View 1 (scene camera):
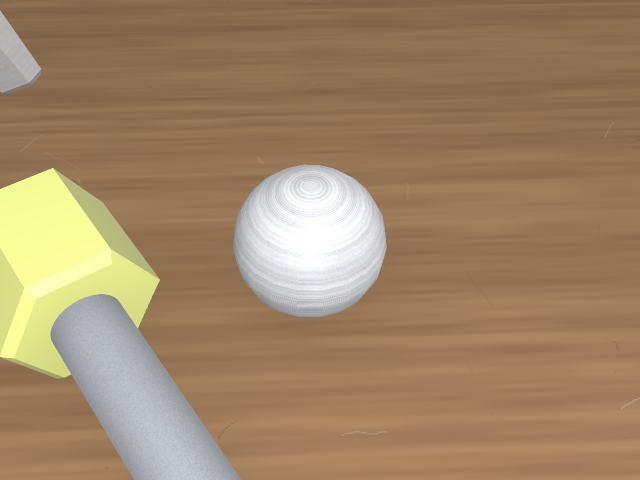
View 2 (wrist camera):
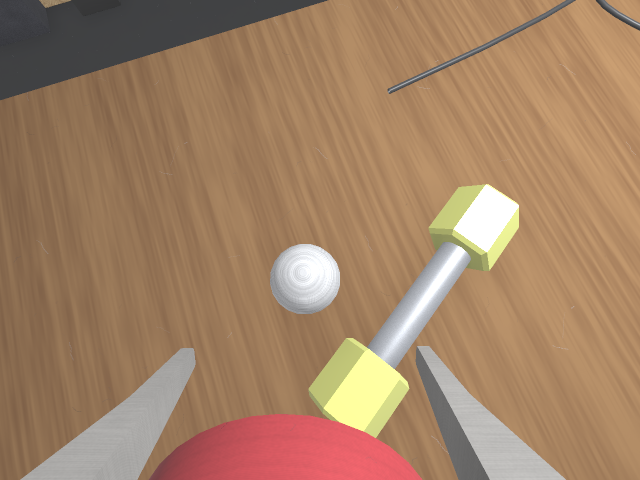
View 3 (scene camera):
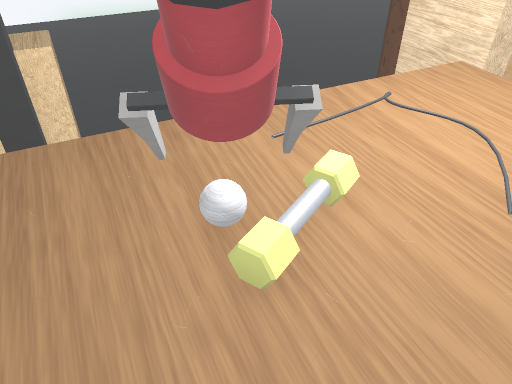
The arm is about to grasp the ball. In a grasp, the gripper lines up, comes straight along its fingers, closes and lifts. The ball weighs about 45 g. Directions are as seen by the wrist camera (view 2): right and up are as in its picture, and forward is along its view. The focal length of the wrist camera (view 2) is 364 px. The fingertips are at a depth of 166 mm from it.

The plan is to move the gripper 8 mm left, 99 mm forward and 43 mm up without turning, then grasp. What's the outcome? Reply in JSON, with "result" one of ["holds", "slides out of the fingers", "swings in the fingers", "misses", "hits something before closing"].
{"result": "slides out of the fingers"}

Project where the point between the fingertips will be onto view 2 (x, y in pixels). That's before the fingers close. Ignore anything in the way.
(299, 253)

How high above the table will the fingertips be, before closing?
39 mm

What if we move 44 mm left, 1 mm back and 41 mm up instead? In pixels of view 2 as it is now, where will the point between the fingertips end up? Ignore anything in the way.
(208, 265)

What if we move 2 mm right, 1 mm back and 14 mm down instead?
(309, 386)

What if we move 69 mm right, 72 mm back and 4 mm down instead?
(560, 459)

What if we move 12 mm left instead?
(277, 355)
